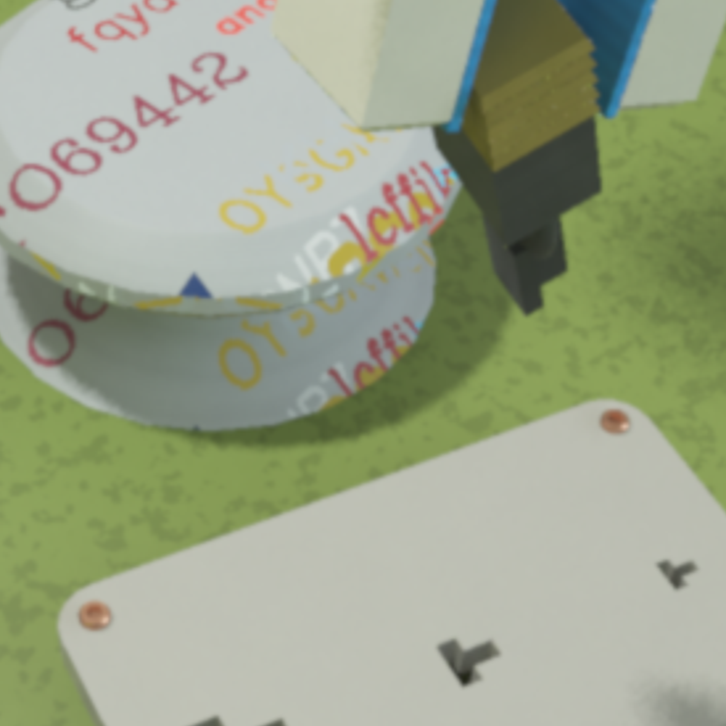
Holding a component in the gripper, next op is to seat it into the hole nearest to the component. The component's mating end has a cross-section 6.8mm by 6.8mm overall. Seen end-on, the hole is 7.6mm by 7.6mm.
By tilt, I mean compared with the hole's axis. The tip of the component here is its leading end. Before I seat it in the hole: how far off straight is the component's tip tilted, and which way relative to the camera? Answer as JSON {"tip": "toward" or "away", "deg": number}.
{"tip": "away", "deg": 18}

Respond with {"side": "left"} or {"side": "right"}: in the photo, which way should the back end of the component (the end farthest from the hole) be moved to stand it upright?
{"side": "right"}

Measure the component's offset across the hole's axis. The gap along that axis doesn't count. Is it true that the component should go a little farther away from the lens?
No

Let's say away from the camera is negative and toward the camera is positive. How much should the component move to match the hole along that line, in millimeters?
+1 mm

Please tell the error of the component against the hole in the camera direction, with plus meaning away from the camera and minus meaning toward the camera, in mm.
+1 mm

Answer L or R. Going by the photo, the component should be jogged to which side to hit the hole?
R

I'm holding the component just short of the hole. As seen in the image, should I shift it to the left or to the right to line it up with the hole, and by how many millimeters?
To the right, 1 mm
